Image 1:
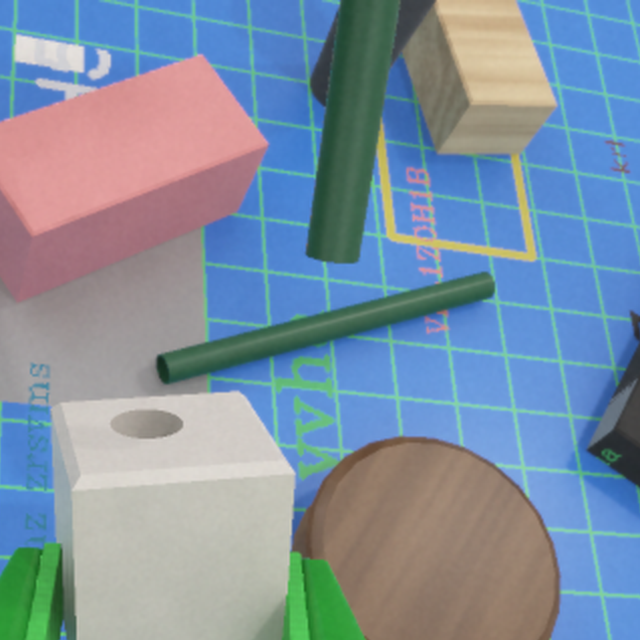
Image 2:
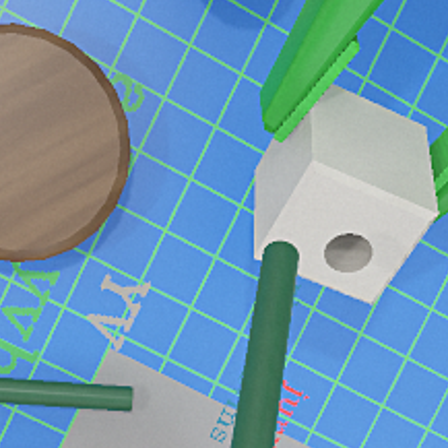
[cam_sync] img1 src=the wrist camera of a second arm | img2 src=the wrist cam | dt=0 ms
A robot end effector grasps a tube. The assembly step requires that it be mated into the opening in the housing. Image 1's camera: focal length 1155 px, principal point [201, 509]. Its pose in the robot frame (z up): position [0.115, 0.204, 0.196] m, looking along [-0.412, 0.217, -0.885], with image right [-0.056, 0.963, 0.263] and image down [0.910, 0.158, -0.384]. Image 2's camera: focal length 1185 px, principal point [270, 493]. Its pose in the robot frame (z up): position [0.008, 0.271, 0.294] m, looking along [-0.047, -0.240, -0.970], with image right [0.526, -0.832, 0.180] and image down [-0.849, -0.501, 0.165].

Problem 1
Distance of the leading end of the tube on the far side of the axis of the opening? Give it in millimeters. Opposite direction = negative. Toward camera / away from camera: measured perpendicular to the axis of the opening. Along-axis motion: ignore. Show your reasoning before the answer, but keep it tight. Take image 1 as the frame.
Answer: Image 1: leading end at [332, 257], opening at [146, 423]
Image 2: leading end at [281, 255], opening at [348, 253]
Let g be the gap along the axis, d the offset away from image 1's camera, and s the offset to the right in image 1
s ≈ 21.5 mm
In image 1 it looks 18.9 mm out along the axis: 0.92 g + 0.4 d - 0.03 s = 18.9
In image 2 it looks -11.3 mm across the axis (right is positive): -0.72 d - 0.69 s = -11.3
Solving: g = 23.4 mm, d = -4.9 mm
Answer: -4.9
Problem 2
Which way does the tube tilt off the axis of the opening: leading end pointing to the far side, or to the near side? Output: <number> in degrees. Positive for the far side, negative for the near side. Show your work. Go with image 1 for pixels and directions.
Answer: If it were straight, the tube would be seen about 75° from end-on
It's seen about 78° from end-on
Its back end leans 78 - 75 = 3° to the far side, so its leading end points to the near side
Answer: -3
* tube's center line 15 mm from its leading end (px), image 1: [352, 119]
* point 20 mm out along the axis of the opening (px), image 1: [146, 269]
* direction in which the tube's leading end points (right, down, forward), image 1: [-0.10, 0.90, 0.42]
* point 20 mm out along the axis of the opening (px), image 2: [352, 322]
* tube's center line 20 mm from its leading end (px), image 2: [269, 334]
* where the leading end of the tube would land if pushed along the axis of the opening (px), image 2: [280, 174]
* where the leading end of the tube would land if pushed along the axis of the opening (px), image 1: [317, 445]
